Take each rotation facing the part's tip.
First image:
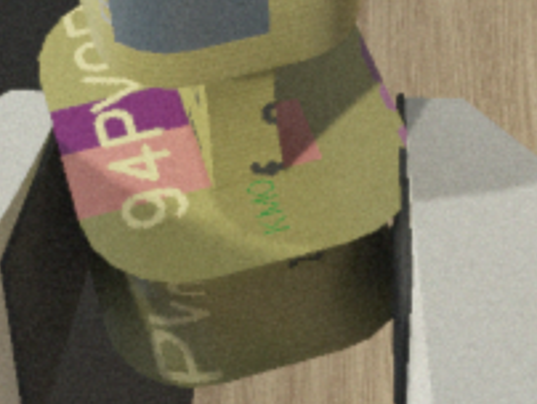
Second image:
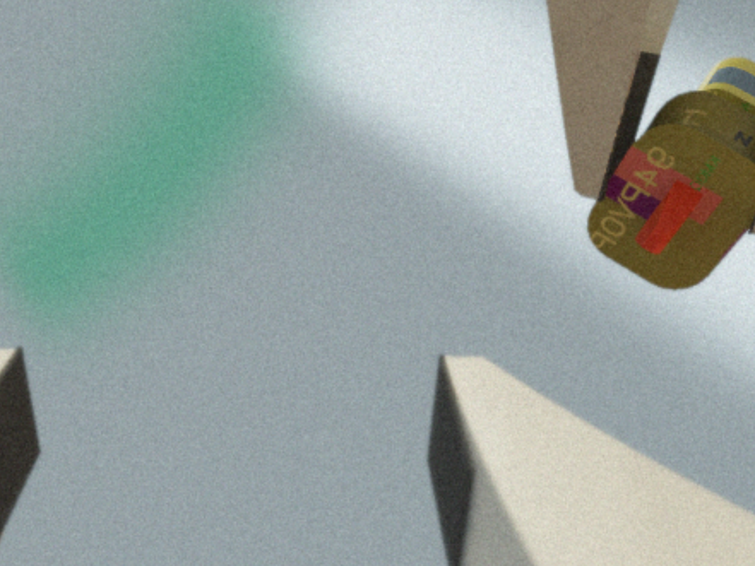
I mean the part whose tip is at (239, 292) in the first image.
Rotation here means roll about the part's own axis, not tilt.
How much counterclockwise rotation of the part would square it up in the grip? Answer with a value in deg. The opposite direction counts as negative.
20
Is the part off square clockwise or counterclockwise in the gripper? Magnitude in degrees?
clockwise, 20°
